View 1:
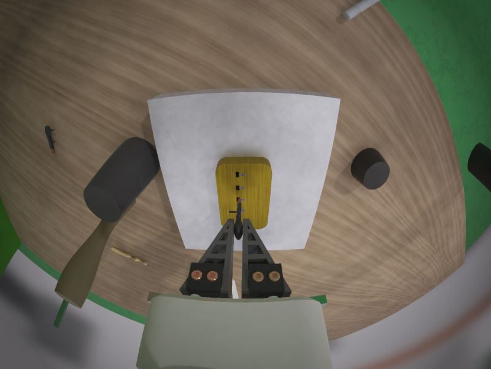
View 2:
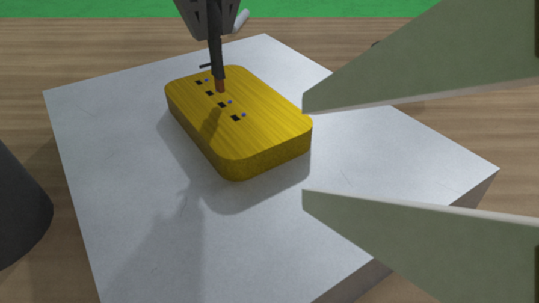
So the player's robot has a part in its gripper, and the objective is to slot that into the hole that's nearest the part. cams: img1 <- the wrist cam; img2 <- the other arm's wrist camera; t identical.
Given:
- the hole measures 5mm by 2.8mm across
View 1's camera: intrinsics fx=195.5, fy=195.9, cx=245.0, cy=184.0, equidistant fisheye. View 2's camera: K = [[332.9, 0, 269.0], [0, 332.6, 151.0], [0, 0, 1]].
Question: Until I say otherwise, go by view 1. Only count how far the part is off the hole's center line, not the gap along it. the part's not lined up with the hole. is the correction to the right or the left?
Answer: to the left
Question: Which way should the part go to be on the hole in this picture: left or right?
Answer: left
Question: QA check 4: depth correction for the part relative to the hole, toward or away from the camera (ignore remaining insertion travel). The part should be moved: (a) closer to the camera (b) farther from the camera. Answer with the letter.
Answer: b
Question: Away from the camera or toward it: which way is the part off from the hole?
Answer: toward
